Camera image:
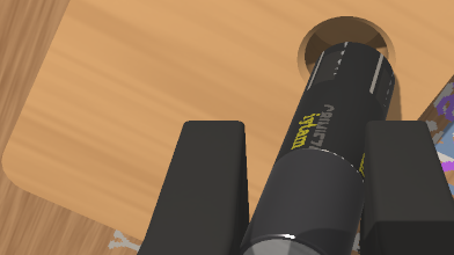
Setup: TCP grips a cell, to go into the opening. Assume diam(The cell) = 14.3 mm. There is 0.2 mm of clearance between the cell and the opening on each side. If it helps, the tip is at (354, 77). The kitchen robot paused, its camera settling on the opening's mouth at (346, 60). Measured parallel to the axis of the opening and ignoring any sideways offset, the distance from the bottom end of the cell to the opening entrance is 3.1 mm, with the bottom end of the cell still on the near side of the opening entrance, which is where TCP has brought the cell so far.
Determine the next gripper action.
Swing the cell's back end 10° right, pivoting on its tip. Shift the cell 1 mm left and 2 mm to the near side. Then guide it straight in.

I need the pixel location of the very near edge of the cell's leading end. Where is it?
(354, 40)

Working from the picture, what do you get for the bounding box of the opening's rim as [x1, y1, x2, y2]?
[304, 23, 388, 96]

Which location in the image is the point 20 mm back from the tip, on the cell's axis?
(331, 143)

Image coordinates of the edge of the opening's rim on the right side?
(388, 60)

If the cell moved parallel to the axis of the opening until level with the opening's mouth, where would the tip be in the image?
(354, 68)
